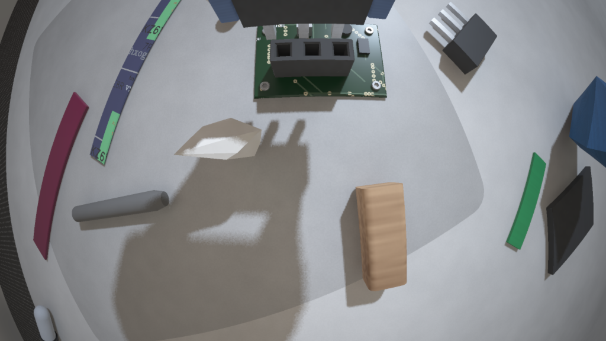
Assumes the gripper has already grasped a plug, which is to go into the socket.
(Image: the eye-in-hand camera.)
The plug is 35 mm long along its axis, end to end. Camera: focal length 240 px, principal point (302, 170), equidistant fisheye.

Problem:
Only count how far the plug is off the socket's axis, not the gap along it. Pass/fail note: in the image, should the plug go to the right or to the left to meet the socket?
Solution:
To the right

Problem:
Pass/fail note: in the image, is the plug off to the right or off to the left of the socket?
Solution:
Off to the left
